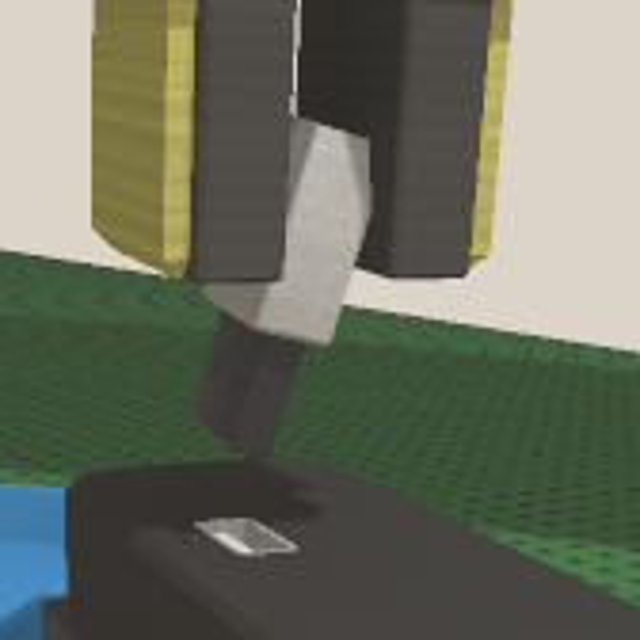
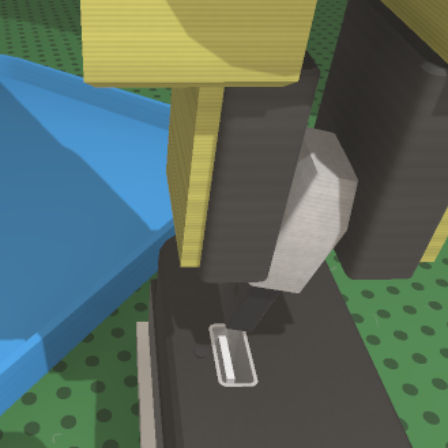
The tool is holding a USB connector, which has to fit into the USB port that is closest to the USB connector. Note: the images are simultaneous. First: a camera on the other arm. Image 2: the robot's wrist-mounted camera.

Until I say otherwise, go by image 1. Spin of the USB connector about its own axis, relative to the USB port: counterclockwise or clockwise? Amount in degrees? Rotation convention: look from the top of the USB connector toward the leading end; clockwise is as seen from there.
Counterclockwise, 1.1°

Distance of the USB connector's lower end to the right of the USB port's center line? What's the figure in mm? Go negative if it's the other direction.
-2

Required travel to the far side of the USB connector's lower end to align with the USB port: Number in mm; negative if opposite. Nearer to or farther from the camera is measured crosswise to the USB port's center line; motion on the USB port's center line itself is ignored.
-2

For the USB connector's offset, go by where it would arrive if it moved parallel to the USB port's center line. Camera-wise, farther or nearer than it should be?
Farther

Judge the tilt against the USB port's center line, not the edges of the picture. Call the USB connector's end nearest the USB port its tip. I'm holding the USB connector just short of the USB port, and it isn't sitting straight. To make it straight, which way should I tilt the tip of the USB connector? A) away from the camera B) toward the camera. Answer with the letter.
B

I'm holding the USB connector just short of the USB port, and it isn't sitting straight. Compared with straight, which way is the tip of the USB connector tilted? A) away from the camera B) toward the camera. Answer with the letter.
A
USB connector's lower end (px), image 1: (229, 436)
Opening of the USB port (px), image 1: (244, 536)
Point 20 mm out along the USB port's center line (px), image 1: (247, 335)
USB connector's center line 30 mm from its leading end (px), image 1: (318, 137)
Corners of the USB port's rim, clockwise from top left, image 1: (198, 523), (246, 519), (293, 549), (243, 553)
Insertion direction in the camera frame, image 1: [-0.02, 0.96, 0.29]
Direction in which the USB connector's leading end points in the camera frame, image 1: [-0.29, 0.91, 0.30]
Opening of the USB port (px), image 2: (232, 353)
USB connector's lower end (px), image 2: (232, 301)
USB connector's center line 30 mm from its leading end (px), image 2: (322, 159)
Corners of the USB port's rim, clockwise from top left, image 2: (211, 326), (240, 326), (254, 383), (222, 383)
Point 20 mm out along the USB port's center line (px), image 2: (249, 265)
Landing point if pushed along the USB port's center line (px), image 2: (225, 341)
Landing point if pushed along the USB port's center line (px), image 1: (228, 529)
